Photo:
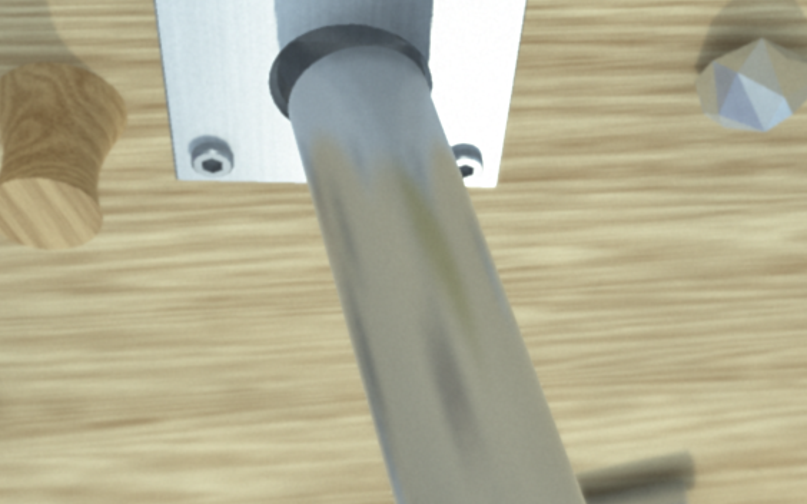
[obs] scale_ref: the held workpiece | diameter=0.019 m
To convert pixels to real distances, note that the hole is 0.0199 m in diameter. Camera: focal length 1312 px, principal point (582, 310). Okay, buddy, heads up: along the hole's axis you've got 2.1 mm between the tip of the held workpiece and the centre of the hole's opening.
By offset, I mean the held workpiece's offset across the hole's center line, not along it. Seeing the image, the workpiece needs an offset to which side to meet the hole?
The left
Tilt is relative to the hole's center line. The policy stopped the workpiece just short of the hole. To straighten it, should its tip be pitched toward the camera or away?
Its tip should be pitched toward the camera.
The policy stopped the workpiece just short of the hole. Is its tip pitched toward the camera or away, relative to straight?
Its tip is pitched away from the camera.
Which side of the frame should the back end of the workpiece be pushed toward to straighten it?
Left
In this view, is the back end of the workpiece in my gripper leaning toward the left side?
No
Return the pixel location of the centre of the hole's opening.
(351, 85)
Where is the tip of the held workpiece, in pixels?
(359, 102)
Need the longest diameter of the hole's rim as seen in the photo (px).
148
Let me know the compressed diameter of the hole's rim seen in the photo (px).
106
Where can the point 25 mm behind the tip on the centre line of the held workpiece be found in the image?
(401, 233)
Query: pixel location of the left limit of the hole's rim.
(276, 85)
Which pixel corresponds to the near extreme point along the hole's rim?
(350, 30)
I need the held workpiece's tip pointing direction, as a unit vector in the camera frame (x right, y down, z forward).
[-0.31, -0.74, 0.60]
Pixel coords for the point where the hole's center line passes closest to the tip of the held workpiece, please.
(352, 96)
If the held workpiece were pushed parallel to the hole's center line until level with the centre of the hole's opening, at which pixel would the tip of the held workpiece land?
(358, 91)
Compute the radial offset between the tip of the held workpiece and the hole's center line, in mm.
1.4
